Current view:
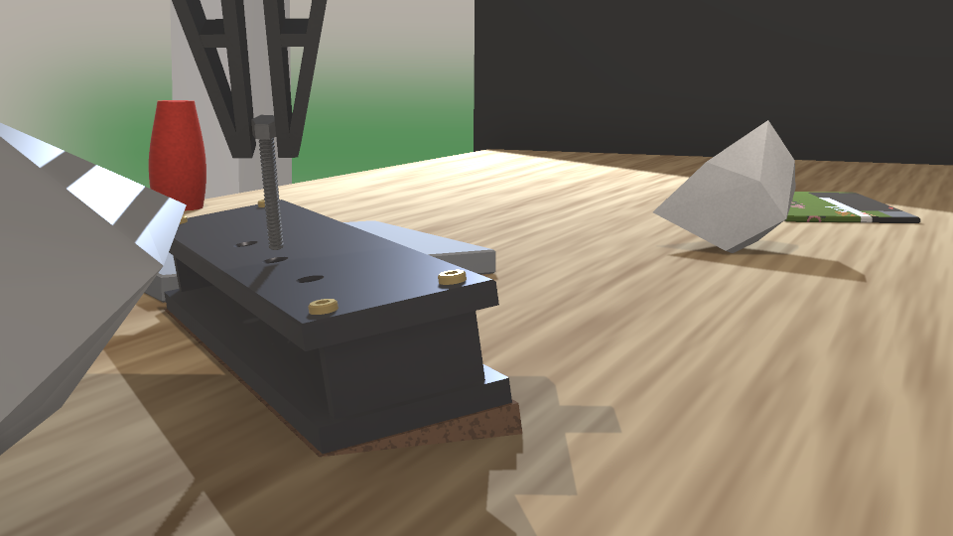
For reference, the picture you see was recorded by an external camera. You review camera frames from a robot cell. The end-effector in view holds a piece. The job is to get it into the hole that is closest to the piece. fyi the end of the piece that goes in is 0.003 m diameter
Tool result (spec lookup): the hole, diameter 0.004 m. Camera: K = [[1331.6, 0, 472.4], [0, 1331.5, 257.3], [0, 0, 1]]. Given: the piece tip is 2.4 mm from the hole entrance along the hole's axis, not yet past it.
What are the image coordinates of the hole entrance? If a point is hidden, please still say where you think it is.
(275, 260)

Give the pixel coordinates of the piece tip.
(276, 246)

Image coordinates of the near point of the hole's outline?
(275, 261)

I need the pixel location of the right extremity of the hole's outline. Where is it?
(285, 258)

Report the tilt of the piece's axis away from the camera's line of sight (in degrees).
60°

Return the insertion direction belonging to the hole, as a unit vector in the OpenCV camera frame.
[0.13, 0.97, 0.21]

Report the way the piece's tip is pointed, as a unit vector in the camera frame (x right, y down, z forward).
[0.01, 0.86, 0.51]

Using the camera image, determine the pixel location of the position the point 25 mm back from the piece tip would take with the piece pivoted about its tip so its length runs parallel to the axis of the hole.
(255, 121)

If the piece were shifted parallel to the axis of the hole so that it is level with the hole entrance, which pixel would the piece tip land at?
(278, 258)

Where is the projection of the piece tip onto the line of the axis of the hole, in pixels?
(273, 248)

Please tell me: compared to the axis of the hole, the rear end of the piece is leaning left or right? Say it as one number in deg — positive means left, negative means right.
-4

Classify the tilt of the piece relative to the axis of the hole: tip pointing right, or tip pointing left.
left

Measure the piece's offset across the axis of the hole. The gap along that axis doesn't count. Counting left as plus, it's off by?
-1 mm

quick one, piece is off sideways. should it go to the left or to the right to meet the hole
to the left

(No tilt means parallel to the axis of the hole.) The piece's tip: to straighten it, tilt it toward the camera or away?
Toward, by 19°.

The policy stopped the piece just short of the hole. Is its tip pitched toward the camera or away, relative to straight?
Its tip is pitched away from the camera.
